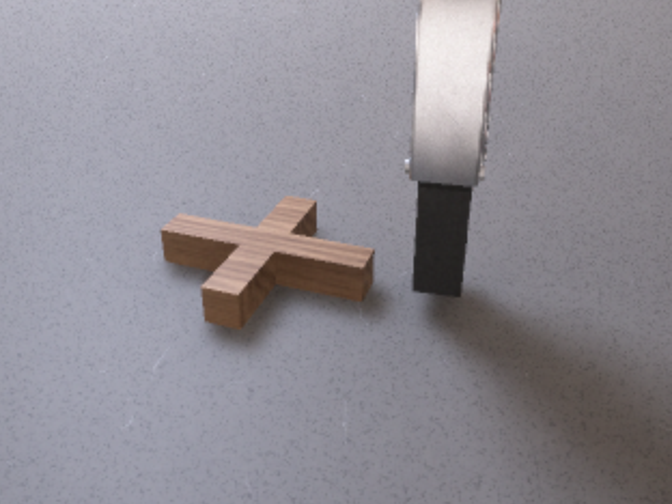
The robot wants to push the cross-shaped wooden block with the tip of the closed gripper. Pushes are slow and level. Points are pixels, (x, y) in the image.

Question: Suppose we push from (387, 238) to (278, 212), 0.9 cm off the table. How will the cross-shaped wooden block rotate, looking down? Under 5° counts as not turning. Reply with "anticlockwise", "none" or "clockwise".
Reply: anticlockwise
